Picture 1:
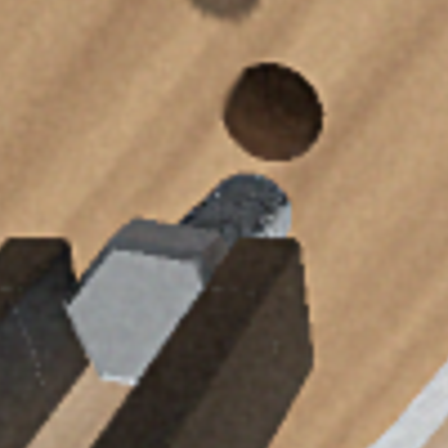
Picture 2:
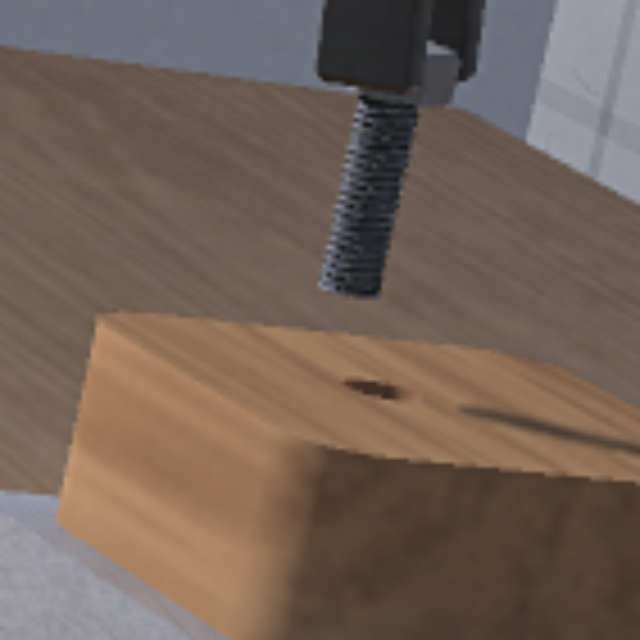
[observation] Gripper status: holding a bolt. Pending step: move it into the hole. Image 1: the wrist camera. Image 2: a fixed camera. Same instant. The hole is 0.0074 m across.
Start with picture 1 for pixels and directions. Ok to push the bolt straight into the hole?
No. Move the bolt 5.1 mm toward the top of the picture. Then guide it straight in.
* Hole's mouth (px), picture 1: (272, 112)
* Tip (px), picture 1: (251, 211)
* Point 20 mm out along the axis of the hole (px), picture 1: (191, 186)
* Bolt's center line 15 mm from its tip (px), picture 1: (188, 276)
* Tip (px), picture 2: (348, 292)
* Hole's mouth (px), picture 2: (382, 390)
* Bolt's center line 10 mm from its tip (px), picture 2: (371, 186)
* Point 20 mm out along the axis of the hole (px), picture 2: (429, 179)
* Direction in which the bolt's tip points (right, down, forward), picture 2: [-0.17, 0.96, 0.22]
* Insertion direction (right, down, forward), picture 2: [-0.17, 0.96, 0.22]
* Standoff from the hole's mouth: 8.1 mm
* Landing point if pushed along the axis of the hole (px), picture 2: (329, 376)
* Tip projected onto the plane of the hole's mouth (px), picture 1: (281, 180)
